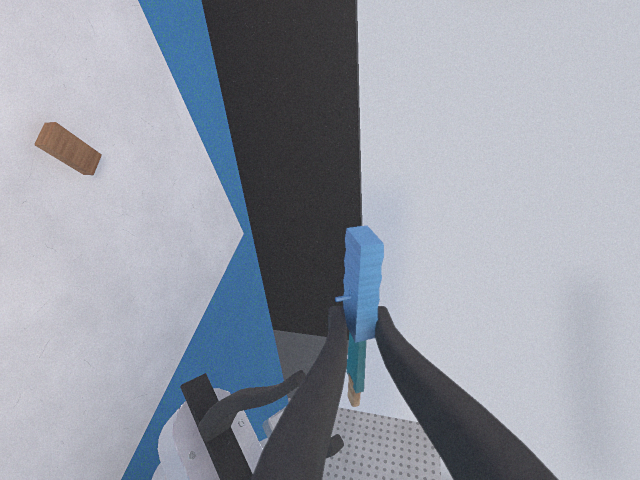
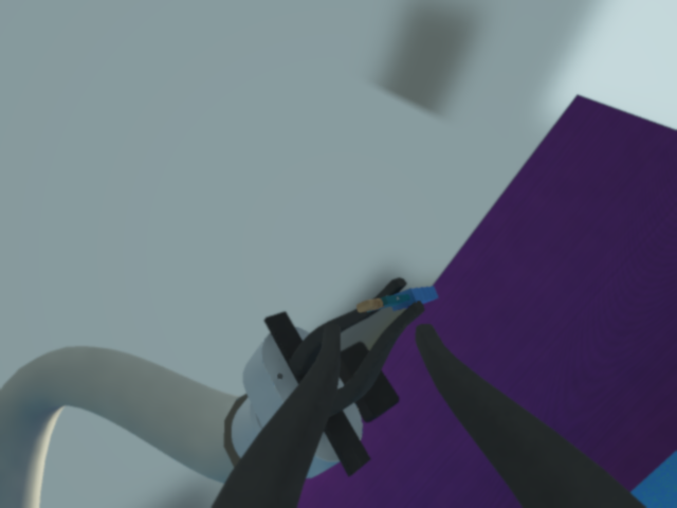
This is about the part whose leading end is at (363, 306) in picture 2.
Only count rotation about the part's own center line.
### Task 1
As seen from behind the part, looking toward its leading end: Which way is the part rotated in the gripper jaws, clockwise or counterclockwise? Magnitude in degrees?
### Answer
16° counterclockwise
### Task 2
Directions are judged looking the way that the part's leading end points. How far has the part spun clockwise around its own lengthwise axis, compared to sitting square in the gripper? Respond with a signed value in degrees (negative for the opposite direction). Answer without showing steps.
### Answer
-16
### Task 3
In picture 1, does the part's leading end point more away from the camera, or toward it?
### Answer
Away
